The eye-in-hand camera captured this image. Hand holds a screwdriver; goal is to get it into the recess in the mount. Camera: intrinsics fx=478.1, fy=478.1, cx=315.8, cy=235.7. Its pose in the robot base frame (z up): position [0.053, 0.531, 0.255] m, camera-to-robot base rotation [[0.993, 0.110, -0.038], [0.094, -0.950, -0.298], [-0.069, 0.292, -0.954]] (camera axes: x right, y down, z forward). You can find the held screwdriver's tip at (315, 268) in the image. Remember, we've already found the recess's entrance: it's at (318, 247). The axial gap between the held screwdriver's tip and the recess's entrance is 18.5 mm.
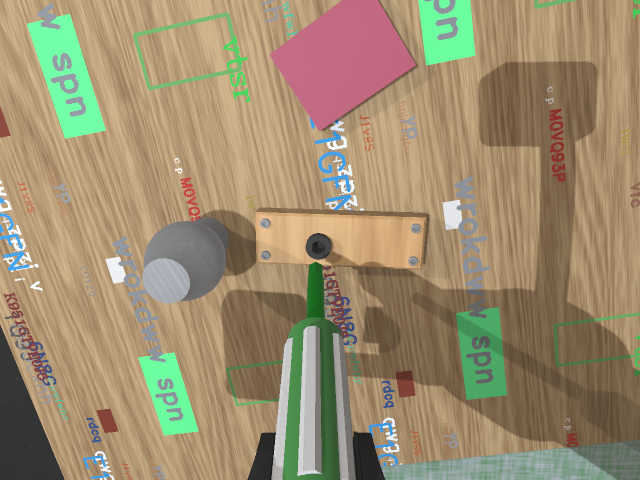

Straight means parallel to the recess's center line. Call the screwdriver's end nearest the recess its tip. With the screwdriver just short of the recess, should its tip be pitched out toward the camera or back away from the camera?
Back away from the camera
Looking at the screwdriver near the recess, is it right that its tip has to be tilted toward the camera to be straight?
No
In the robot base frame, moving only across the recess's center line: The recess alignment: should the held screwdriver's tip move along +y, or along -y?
+y
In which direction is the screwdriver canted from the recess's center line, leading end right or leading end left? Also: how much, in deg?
left, 5°
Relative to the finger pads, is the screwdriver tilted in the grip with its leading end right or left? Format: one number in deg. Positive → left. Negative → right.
0
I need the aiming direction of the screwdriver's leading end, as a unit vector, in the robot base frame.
[-0.08, 0.12, -0.99]
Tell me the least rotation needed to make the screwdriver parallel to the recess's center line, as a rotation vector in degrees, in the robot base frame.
[-7, -5, 0]
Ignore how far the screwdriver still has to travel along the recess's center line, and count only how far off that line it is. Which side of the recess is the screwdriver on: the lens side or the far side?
the far side
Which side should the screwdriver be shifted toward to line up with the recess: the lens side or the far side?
the lens side
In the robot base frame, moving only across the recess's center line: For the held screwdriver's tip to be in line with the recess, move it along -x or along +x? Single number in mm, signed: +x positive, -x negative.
-0.3
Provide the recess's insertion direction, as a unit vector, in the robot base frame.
[0.00, 0.00, -1.00]
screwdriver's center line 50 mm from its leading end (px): (315, 327)
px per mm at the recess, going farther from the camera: 1.8
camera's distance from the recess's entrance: 25.3 cm
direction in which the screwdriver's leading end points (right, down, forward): [0.00, -0.41, 0.91]
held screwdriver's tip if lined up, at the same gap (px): (315, 259)
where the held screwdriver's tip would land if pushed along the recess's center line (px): (318, 255)
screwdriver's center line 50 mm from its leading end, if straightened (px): (306, 313)
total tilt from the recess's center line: 8°
